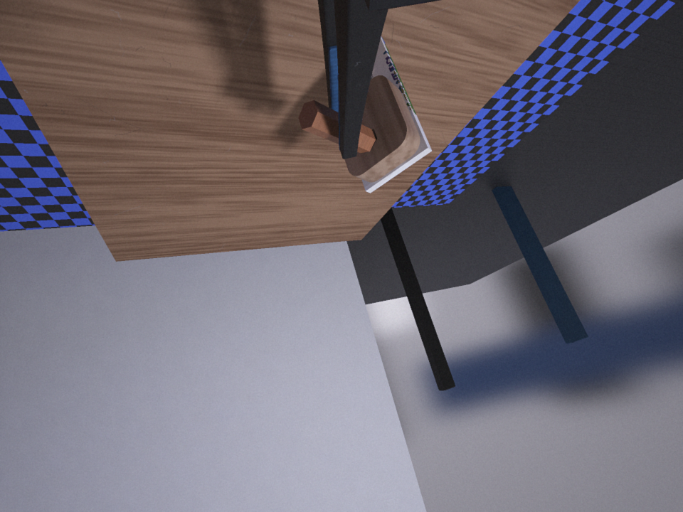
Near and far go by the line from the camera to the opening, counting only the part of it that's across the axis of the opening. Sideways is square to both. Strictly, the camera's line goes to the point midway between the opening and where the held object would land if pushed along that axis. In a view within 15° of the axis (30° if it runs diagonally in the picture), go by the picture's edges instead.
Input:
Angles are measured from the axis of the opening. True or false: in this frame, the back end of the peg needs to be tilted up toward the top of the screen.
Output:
True
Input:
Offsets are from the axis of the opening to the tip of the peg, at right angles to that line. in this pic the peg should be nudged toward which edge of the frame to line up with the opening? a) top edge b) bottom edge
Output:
a
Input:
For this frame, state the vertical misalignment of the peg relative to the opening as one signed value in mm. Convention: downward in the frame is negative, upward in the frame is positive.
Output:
-0.9 mm
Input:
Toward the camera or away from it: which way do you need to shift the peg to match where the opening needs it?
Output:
Away
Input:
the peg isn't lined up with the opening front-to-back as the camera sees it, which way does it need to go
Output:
back, away from the camera
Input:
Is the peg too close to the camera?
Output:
Yes.
